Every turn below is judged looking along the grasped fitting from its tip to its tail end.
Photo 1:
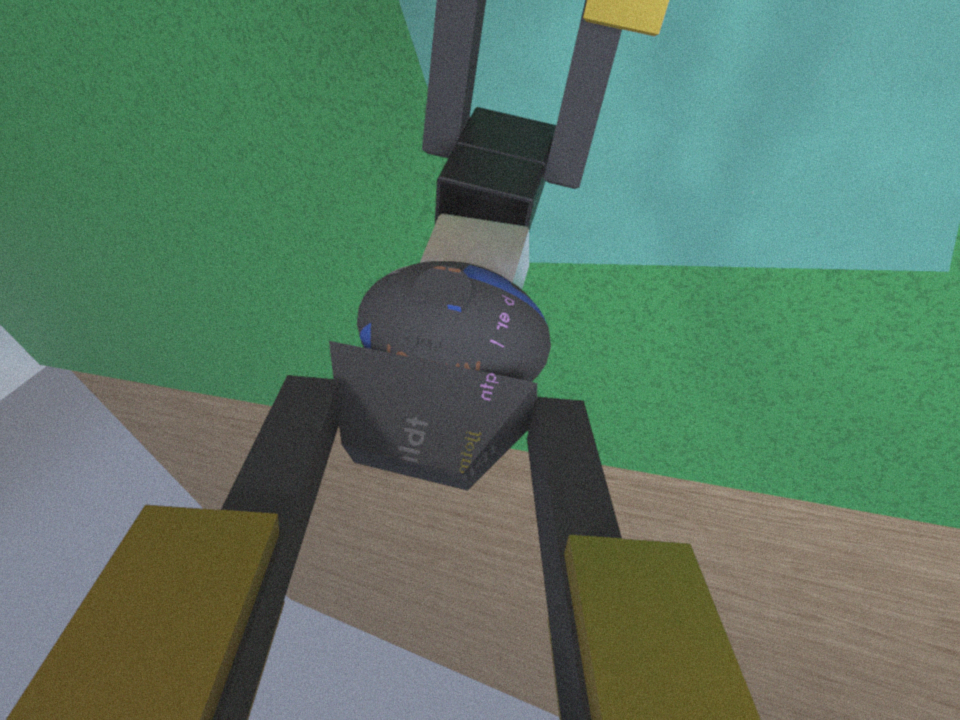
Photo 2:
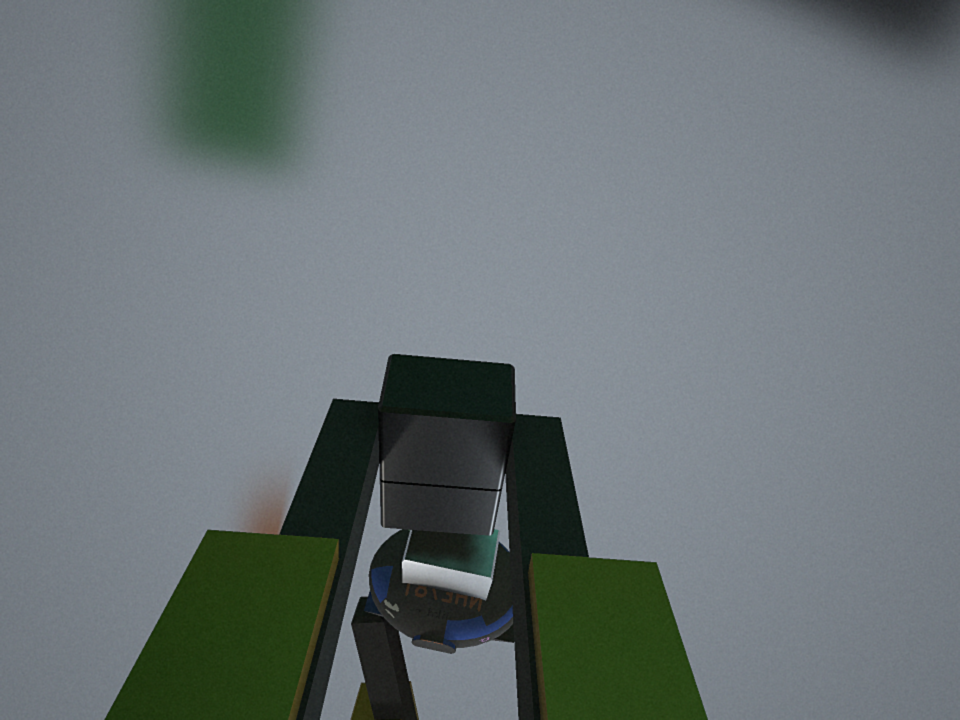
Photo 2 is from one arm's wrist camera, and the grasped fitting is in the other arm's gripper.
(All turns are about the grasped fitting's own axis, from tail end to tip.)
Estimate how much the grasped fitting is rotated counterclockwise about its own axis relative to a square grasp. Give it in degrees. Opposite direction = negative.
-10
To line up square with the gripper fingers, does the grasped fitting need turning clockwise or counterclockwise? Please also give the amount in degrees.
Counterclockwise, 10°
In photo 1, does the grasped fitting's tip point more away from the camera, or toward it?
Away
